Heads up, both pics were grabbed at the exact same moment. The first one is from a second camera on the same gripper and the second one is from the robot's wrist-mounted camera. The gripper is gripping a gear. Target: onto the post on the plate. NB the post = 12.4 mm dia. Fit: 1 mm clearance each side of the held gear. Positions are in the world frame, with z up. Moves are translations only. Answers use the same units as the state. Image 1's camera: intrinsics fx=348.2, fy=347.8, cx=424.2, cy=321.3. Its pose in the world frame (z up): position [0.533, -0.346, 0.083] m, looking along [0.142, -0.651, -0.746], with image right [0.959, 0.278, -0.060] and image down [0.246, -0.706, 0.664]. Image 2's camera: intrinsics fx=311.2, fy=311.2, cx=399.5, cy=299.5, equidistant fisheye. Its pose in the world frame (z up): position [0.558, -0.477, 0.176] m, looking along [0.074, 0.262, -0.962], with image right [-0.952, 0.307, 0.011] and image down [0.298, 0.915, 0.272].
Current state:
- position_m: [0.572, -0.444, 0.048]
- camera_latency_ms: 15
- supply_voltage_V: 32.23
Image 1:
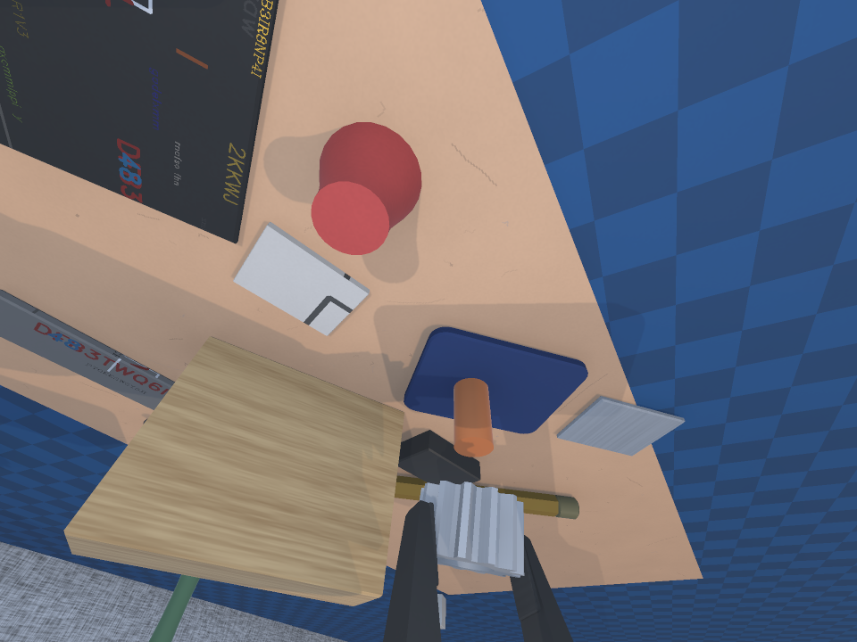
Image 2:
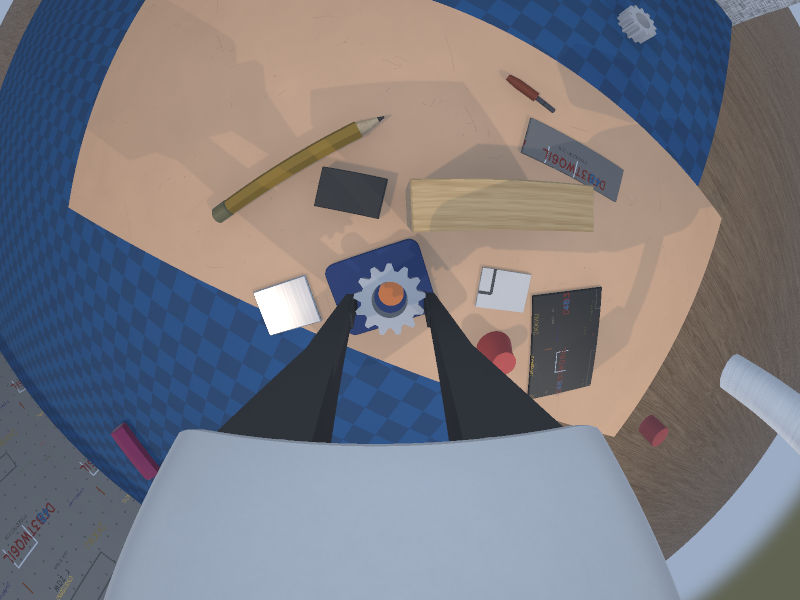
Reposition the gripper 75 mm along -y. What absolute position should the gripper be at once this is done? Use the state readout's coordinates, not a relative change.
[0.572, -0.519, 0.048]
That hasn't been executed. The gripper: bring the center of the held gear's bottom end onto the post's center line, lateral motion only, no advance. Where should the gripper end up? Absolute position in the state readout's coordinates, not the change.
[0.573, -0.442, 0.048]
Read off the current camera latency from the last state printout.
15 ms
